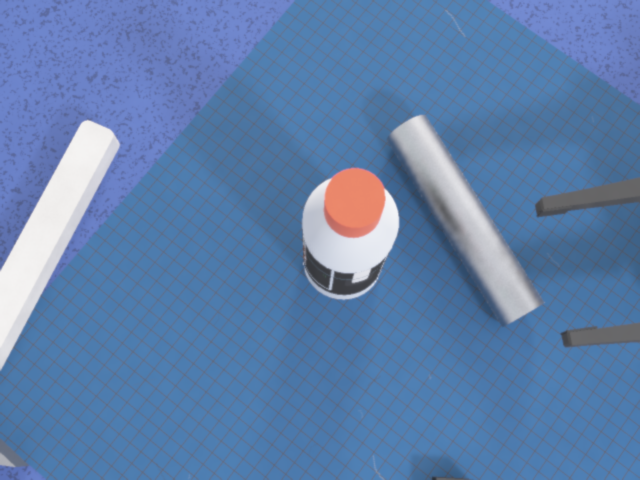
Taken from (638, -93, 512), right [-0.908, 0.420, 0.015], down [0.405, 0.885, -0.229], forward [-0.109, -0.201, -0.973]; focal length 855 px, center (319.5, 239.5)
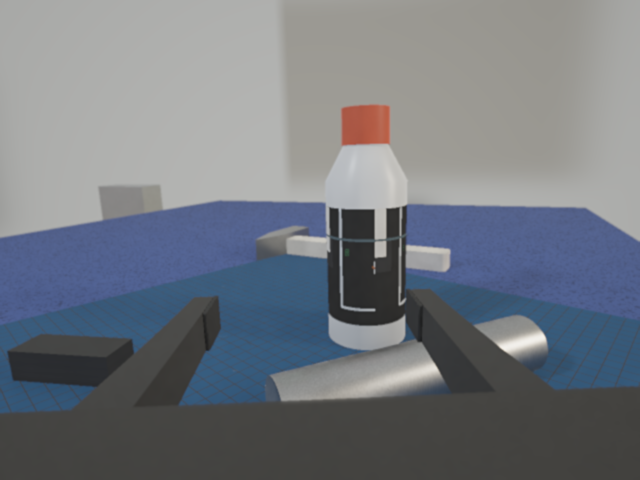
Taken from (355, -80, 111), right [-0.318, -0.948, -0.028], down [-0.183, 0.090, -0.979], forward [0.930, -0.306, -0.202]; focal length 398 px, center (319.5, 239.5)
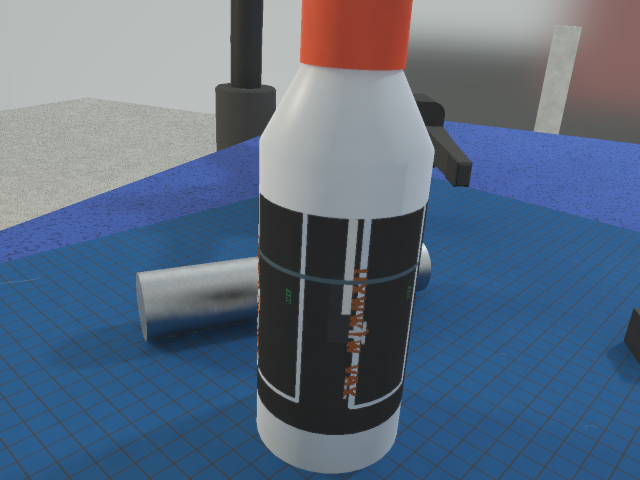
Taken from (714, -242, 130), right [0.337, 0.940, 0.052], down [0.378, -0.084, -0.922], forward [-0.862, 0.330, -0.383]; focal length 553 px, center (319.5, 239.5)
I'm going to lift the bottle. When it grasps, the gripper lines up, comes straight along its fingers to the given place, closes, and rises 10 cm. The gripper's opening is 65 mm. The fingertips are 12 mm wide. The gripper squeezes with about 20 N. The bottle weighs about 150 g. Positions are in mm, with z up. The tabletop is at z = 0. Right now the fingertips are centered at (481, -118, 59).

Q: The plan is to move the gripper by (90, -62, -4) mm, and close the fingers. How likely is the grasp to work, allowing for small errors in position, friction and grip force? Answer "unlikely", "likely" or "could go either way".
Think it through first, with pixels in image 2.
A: Open fingertips: (313, 252) and (419, 248)
Their height above the table: 55 mm
Way in: clear.
The fingers overlap it by 22 mm from their tips.
Width at the pads: 47 mm
Once gripped, the pads press on it about 10° from head-on.
Weight: about 150 g
Center of mass: (366, 242)
The pads can hold that.
Answer: likely

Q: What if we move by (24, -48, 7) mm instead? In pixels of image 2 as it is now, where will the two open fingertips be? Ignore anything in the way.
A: (327, 262) and (474, 257)

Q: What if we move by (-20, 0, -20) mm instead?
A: (230, 396) and (437, 387)
